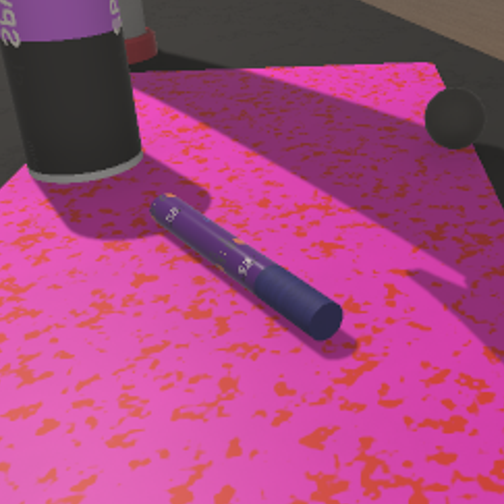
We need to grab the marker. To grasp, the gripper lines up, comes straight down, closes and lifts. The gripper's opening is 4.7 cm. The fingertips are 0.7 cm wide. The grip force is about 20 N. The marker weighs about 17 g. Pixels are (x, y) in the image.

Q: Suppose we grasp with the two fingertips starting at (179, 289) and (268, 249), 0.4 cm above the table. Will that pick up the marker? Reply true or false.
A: true
